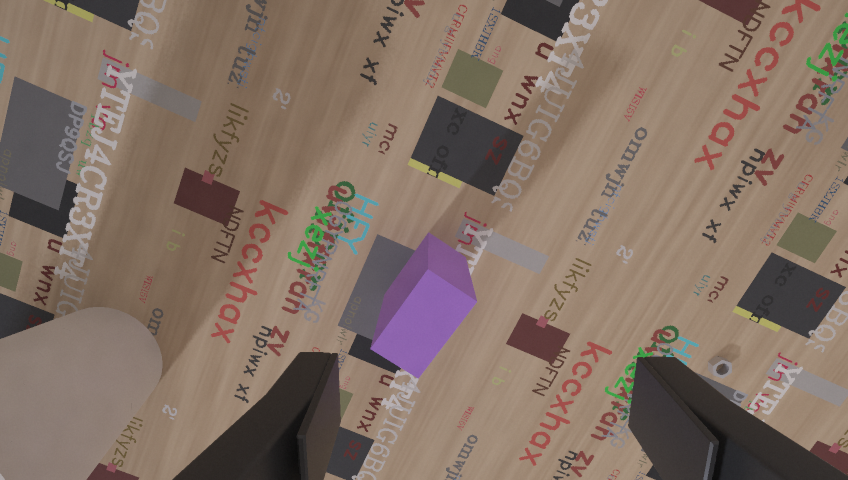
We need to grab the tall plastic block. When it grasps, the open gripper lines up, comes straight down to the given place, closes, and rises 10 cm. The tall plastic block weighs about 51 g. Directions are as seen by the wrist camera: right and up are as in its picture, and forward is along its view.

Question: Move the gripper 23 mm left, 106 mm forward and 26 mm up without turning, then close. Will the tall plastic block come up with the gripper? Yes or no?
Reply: Yes
